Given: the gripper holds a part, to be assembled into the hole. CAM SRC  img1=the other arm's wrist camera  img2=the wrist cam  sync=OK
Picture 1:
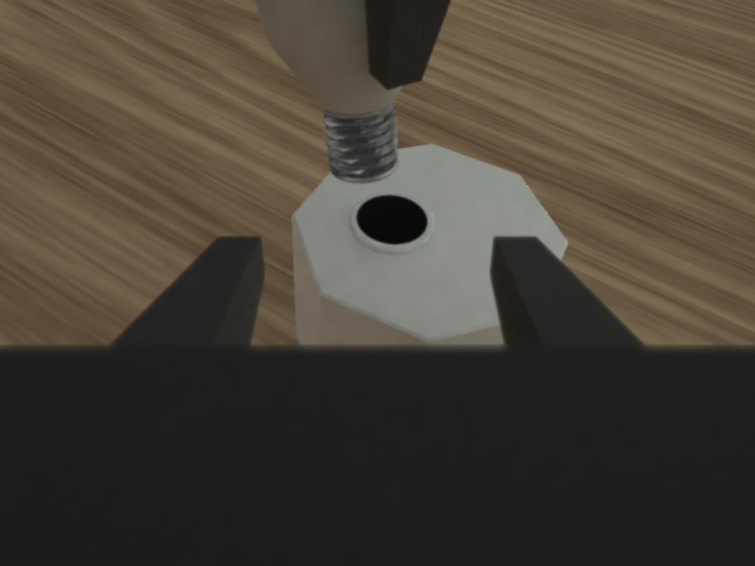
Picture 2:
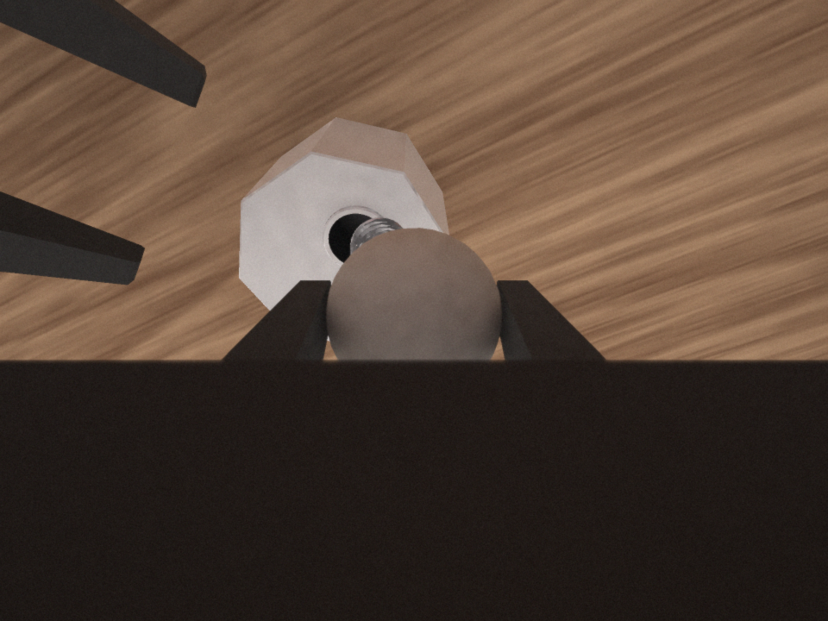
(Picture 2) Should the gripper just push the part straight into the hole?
No. Tilt the part's tail end 14.2° left and 4.3° to the far side, pivoting on its leading end. Shift the part 0.005 m left and 0.005 m to the far side. Then slide it straight in.
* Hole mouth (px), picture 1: [392, 218]
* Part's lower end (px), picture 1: [364, 167]
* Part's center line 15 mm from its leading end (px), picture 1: [357, 93]
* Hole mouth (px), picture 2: [357, 241]
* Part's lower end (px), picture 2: [378, 244]
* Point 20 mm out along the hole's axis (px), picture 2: [348, 279]
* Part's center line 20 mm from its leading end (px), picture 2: [398, 284]
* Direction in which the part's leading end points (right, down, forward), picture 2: [-0.25, -0.51, 0.82]
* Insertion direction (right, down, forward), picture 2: [0.00, -0.54, 0.84]
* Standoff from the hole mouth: 0.010 m
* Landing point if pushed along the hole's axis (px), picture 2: [381, 227]
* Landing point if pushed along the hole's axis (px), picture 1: [361, 205]
